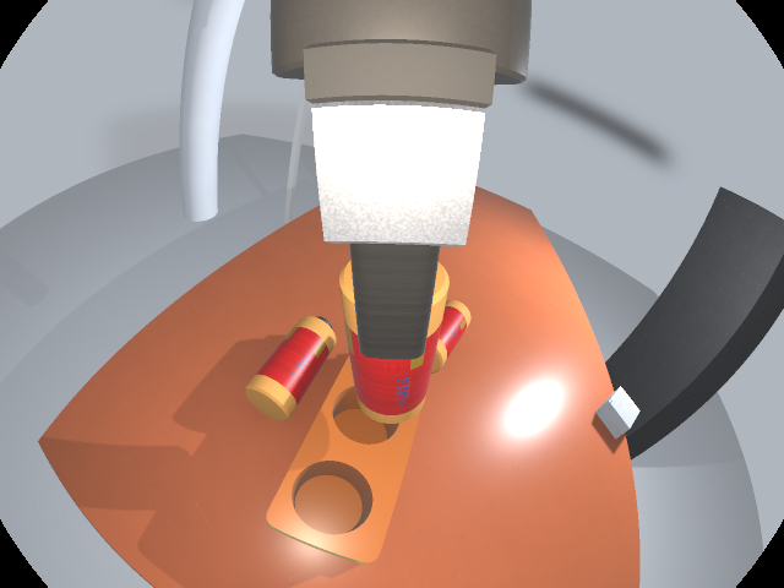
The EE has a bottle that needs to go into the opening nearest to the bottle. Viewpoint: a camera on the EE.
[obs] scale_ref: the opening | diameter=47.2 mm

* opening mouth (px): (366, 413)
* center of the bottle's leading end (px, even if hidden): (390, 394)
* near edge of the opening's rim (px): (353, 440)
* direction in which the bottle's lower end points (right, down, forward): [-0.02, 0.76, 0.65]
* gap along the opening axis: 25.1 mm
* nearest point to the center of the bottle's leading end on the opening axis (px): (374, 395)
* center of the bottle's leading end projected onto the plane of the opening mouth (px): (382, 412)
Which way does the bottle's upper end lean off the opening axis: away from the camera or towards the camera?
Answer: towards
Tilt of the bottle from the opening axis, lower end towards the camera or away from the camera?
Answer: away
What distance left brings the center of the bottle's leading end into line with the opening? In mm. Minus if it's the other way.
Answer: 9.3
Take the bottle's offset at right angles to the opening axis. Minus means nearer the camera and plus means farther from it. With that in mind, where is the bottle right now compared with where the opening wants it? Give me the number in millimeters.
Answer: +5.8 mm
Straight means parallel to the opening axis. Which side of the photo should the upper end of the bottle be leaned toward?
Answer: The right.
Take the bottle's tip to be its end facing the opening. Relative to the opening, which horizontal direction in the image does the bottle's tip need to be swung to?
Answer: Left
